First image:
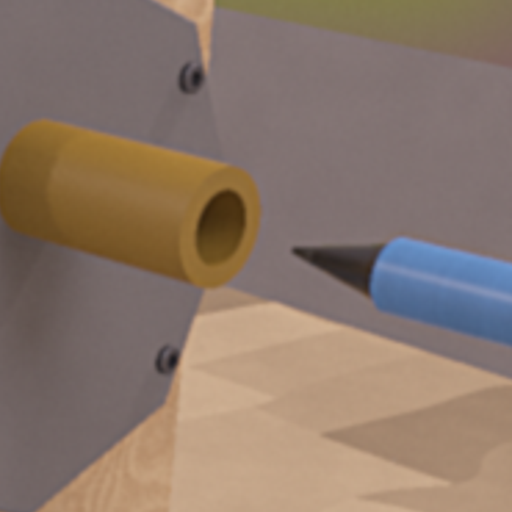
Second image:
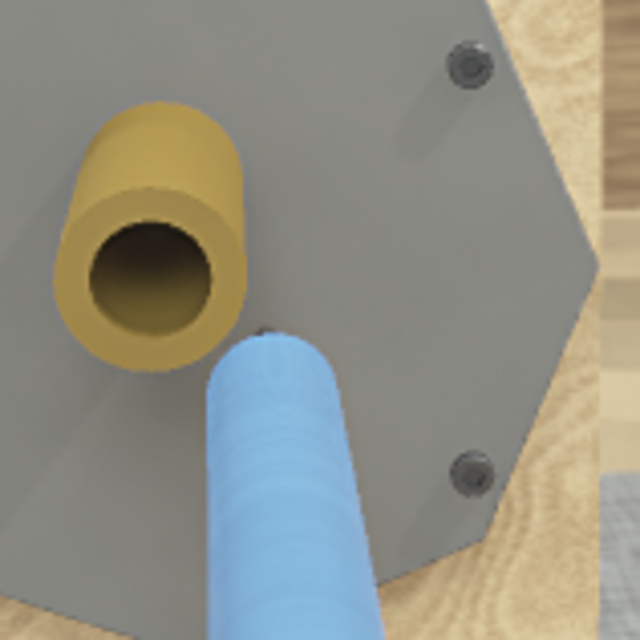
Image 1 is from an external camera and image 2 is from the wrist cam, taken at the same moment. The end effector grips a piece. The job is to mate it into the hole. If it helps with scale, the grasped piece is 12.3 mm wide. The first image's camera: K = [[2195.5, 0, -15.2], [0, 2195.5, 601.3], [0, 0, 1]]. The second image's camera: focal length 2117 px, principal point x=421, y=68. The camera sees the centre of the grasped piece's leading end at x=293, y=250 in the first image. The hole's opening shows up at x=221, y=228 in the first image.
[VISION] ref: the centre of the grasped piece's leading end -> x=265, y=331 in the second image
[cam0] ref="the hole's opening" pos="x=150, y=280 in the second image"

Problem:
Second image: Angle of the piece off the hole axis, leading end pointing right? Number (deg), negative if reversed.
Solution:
-1

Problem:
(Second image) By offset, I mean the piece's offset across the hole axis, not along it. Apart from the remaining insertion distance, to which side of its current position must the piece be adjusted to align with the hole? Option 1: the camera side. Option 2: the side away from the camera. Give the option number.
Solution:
1

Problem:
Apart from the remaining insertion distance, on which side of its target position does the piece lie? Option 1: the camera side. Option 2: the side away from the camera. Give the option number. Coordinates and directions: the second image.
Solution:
2

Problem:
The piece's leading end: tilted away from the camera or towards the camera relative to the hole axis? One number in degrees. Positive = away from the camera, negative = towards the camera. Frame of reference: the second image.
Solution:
1

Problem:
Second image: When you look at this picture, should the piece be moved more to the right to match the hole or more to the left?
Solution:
left

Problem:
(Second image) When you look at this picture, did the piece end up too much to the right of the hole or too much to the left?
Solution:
right
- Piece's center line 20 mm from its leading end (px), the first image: x=392, y=275
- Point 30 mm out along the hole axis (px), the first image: x=369, y=268
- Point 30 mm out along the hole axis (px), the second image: x=140, y=375
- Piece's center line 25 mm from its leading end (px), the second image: x=273, y=413
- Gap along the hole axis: 0.6 cm
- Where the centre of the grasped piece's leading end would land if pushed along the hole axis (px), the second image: x=264, y=313
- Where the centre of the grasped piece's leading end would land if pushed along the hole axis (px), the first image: x=264, y=242

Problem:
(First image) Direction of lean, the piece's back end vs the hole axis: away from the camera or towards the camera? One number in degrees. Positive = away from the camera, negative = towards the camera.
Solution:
0
